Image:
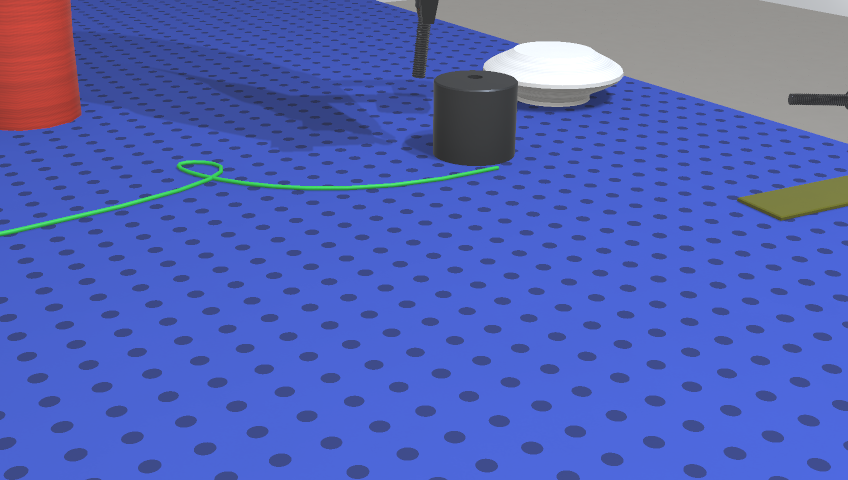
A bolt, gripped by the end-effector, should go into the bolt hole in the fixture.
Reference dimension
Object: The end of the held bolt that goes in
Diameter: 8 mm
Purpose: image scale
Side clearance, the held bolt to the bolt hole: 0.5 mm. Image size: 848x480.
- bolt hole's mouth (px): [475, 76]
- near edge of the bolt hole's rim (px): [475, 78]
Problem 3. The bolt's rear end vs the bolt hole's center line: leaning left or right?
right
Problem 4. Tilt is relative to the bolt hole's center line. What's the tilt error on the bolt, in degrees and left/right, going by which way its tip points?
6° left
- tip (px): [418, 76]
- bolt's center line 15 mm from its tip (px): [421, 50]
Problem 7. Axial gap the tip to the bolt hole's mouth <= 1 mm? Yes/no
yes
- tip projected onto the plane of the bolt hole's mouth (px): [418, 77]
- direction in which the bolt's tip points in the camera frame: [-0.11, 0.91, 0.39]
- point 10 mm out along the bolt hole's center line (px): [475, 59]
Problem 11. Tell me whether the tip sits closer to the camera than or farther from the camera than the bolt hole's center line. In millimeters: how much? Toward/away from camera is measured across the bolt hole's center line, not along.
Can't tell exactly from this view: probably between 8.0 mm closer and 3.0 mm farther. A closer look or another angle would help.
